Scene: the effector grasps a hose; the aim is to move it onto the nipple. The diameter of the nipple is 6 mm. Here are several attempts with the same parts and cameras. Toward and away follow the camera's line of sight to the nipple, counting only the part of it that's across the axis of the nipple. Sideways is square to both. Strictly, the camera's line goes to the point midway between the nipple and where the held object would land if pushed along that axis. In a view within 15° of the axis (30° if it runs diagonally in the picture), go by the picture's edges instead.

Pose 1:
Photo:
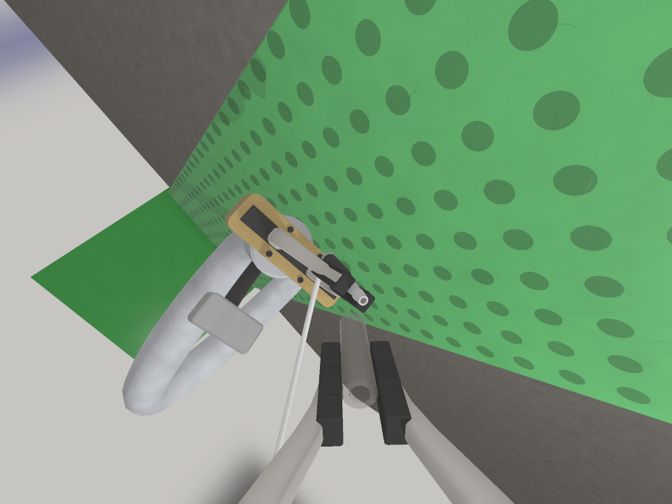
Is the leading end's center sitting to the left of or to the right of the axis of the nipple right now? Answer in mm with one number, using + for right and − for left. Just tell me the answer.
-10
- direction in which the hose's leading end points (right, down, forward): [0.00, -0.30, 0.95]

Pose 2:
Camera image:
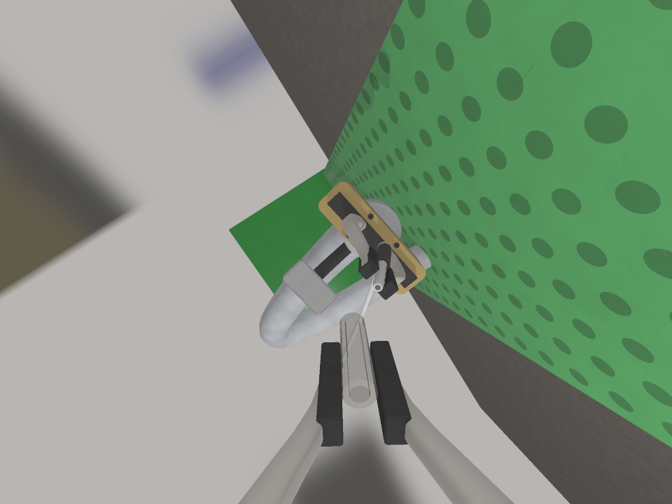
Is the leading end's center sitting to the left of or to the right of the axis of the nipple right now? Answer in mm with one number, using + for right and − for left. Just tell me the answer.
-8
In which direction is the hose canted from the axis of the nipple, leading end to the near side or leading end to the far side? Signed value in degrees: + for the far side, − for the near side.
5
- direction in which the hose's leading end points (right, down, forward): [0.00, -0.30, 0.95]

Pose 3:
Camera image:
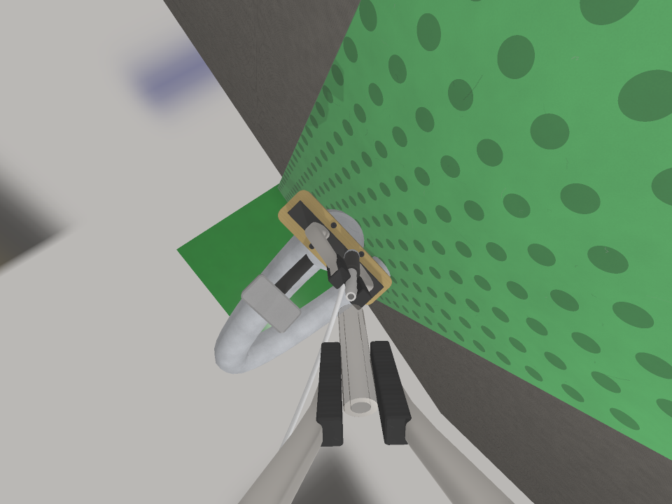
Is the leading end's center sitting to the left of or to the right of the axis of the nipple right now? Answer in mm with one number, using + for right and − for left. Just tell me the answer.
0
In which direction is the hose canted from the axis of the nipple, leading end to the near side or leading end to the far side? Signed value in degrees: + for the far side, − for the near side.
-16
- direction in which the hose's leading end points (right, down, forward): [-0.03, -0.55, 0.83]

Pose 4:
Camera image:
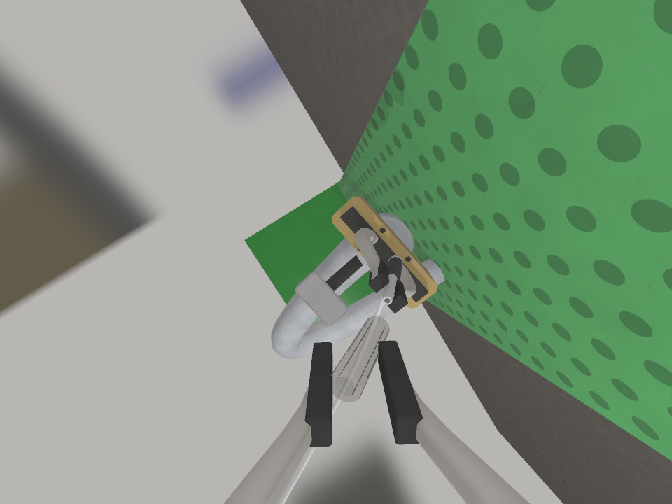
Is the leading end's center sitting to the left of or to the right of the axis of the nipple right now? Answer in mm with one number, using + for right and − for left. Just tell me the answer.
-2
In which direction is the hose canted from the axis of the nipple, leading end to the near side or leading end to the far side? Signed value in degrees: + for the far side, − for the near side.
4
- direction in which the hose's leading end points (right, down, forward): [0.37, -0.21, 0.91]

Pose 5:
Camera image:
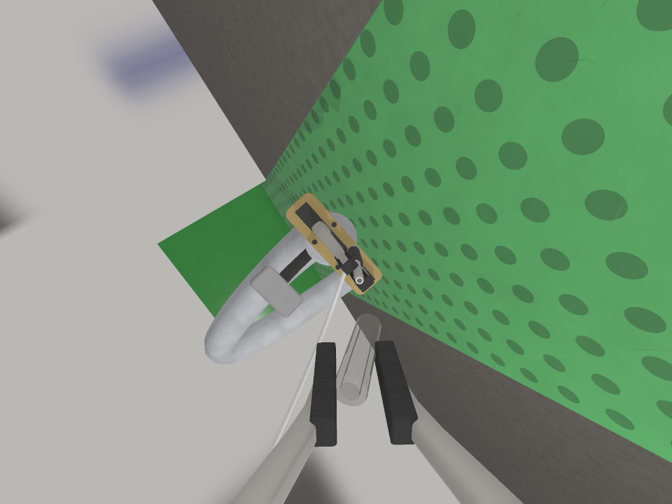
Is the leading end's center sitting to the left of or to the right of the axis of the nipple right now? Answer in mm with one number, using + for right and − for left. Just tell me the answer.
0
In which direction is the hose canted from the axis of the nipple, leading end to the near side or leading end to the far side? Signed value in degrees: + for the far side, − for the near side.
4
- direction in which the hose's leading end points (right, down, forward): [0.24, -0.27, 0.93]
